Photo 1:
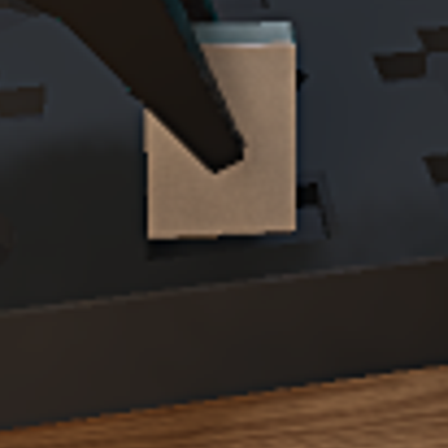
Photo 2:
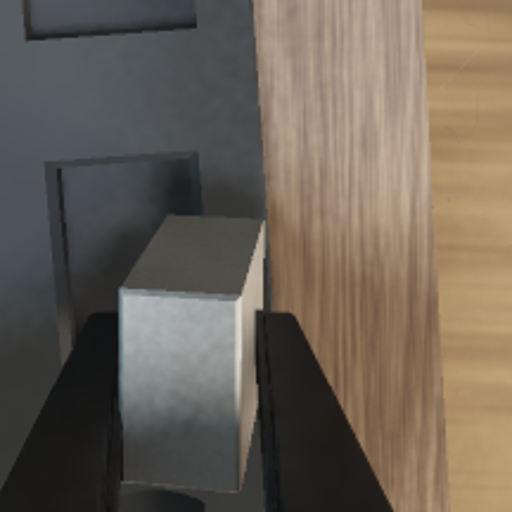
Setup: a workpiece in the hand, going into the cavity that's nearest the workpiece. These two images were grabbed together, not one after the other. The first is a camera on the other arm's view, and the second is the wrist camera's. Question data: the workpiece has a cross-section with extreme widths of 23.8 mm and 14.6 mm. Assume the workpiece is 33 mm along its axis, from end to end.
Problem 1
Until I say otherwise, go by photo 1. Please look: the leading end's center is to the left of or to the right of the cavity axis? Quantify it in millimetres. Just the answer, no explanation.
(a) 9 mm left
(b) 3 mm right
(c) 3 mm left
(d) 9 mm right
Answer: c

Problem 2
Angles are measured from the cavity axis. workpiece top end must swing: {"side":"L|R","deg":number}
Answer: {"side":"L","deg":2}

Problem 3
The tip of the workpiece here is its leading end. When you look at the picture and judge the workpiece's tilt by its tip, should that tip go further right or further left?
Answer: The tip should go further right.

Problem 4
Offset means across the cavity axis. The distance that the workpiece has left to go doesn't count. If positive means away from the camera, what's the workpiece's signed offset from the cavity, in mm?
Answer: -13 mm

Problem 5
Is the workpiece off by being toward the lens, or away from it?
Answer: Toward the lens, 13 mm.

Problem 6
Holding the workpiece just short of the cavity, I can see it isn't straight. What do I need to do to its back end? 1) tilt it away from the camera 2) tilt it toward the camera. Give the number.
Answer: 2

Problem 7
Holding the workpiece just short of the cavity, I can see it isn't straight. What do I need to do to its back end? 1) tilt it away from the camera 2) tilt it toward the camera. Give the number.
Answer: 2

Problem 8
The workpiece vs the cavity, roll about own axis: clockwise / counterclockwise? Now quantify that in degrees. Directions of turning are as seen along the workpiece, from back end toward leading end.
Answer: 4° clockwise

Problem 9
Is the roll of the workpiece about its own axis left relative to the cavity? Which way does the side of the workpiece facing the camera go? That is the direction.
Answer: yes
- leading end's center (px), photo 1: [222, 220]
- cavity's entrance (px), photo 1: [240, 213]
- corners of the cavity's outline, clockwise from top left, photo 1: [152, 193], [317, 175], [332, 233], [155, 254]
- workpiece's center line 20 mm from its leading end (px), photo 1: [221, 106]
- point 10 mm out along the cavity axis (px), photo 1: [238, 163]
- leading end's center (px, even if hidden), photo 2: [215, 293]
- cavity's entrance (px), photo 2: [129, 259]
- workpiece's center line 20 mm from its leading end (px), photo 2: [195, 348]
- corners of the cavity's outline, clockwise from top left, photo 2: [54, 170], [188, 161], [202, 347], [70, 356]
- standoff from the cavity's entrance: 7 mm
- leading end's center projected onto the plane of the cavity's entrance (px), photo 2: [214, 276]
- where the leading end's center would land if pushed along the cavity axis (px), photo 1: [223, 254]

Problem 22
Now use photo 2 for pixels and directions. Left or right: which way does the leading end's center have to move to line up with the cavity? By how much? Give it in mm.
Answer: 14 mm left

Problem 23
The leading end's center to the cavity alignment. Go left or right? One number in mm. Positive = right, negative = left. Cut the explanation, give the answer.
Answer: -14
